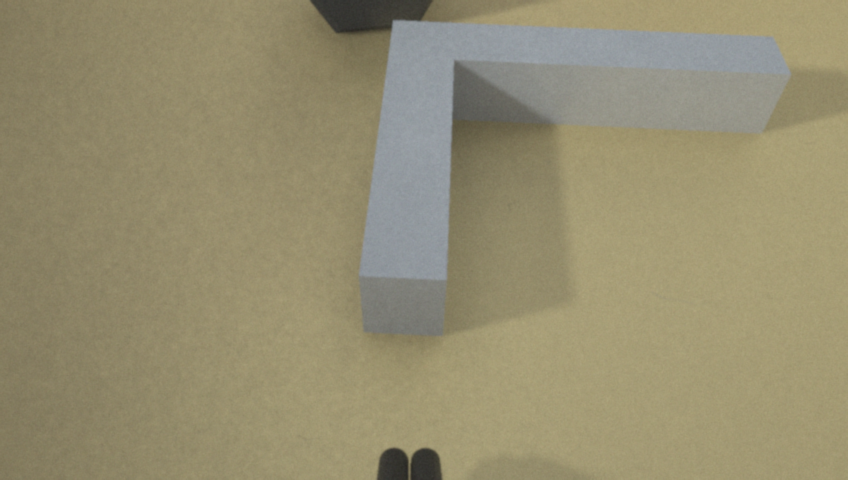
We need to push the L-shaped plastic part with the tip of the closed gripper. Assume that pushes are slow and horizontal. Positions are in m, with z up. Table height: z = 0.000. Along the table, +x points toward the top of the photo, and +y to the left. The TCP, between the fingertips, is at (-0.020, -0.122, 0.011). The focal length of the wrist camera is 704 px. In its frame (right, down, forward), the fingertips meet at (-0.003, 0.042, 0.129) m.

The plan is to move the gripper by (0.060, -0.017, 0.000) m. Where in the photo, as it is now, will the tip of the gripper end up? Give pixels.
(484, 228)

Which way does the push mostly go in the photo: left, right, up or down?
up

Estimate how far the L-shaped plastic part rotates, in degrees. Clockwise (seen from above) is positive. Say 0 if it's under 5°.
0
